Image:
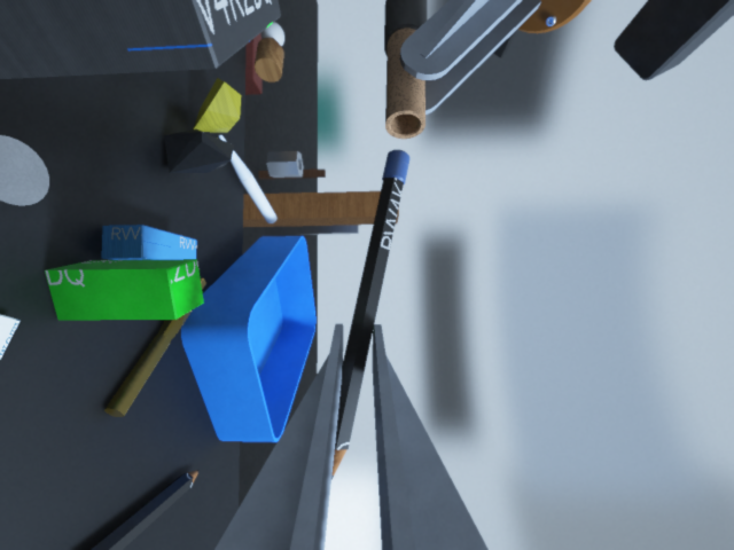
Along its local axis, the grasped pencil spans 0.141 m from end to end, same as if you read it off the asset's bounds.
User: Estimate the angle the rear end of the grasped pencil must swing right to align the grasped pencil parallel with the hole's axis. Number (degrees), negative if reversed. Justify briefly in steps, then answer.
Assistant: Leading end at [399, 155]
50 mm back along its center line: [376, 258]
If it were straight, that would be at [398, 258]
The difference has a component of 21.4 px left
At about 2.34 px/mm, that's 21.4 / 2.34 = 9.1 mm
Its rear end leans asin(9.1 / 50) = 10° that way, so its leading end points right
Final answer: +10
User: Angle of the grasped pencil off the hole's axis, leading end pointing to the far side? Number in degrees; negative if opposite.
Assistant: -3
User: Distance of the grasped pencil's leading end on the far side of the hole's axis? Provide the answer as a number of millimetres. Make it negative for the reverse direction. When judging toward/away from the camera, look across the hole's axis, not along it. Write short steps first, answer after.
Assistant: Leading end at [399, 155], hole at [405, 125]
Gap along the axis ≈ 6.5 mm
Pushed straight in, it lands at [399, 142]
Its miss has a component of 16.9 px to the far side
Scale that way ≈ 1.53 px/mm
Offset = 16.9 / 1.53 = 11.0 mm
Final answer: +11.0
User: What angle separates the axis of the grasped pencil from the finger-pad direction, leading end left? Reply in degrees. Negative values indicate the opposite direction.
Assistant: -11
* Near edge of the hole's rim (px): [405, 114]
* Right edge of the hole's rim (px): [419, 125]
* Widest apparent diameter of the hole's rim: 29 px
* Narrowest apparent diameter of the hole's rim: 21 px
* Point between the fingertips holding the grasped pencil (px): [358, 338]
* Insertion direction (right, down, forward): [0.04, -0.97, 0.25]
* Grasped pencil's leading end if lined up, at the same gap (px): [405, 138]
